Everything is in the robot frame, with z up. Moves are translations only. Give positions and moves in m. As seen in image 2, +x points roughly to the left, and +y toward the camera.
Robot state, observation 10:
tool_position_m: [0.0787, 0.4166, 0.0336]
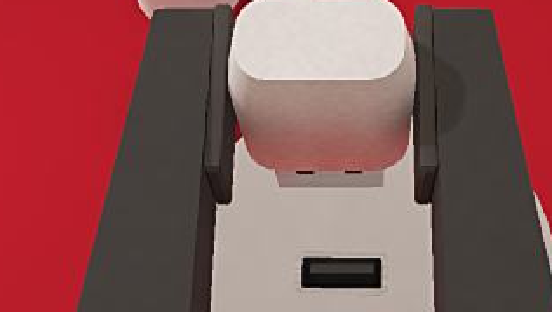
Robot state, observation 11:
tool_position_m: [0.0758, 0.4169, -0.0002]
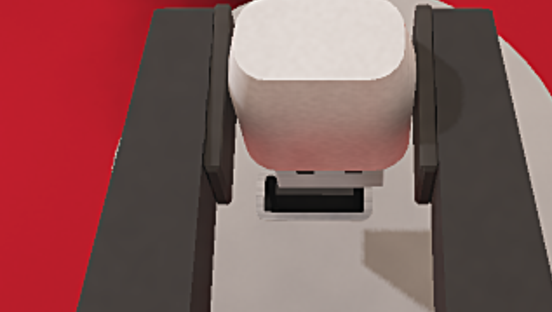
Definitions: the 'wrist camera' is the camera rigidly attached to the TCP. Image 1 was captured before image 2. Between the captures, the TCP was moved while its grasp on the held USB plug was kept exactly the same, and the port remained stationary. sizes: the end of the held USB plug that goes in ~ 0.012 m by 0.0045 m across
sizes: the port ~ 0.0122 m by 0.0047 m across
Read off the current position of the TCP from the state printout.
[0.0758, 0.4169, -0.0002]

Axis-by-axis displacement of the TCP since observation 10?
[-0.0029, 0.0003, -0.0338]

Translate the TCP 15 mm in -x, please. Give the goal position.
[0.0608, 0.4169, -0.0002]

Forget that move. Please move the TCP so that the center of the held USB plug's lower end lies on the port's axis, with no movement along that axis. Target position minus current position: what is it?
[0.0022, 0.0001, 0.0000]
